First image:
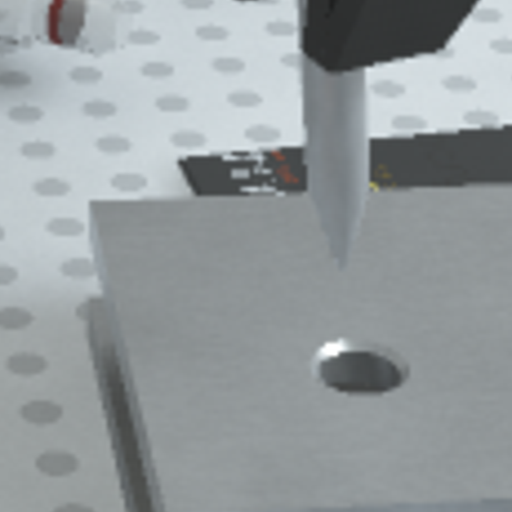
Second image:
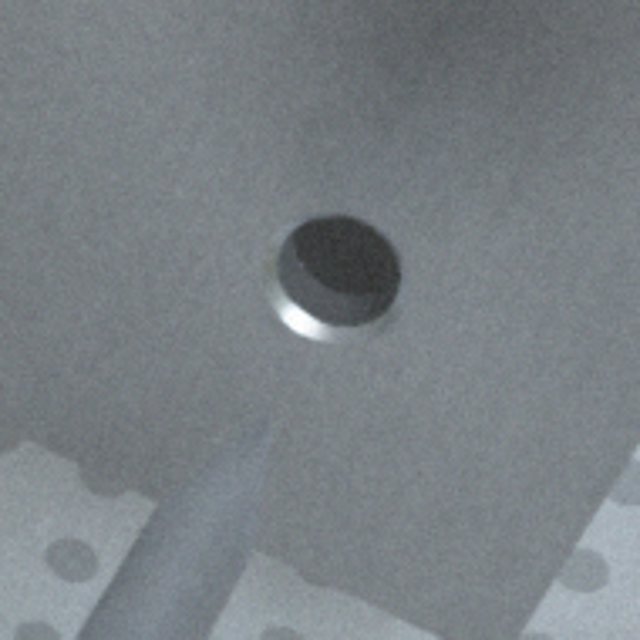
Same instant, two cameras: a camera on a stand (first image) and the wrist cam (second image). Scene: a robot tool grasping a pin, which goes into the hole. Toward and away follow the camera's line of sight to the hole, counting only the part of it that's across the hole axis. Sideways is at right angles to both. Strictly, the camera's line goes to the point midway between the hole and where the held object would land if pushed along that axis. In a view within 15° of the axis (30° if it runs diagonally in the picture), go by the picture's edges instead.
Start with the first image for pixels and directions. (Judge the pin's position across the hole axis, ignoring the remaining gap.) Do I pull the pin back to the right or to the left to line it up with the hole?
right

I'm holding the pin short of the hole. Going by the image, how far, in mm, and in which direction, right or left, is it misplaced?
2.6 mm, left

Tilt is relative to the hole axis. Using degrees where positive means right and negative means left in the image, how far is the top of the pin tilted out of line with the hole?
-8°

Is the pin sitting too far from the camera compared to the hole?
No
